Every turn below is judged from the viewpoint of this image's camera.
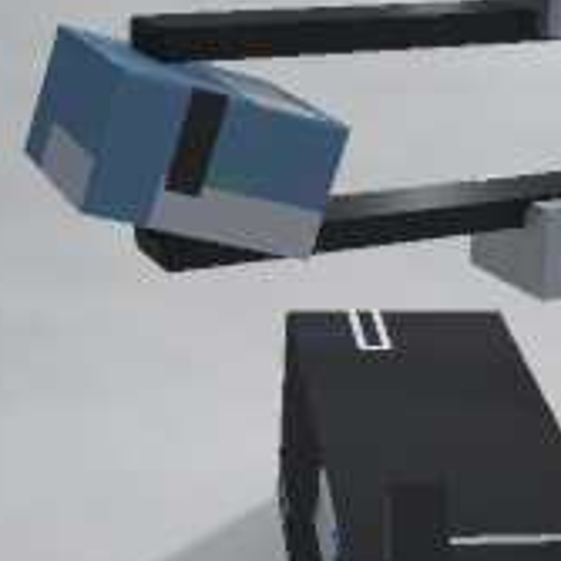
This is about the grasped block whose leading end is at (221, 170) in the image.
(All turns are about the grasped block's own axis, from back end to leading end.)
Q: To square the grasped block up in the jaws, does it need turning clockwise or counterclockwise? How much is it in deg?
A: 18° counterclockwise

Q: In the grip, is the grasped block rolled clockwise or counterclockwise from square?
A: clockwise

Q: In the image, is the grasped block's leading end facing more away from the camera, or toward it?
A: toward
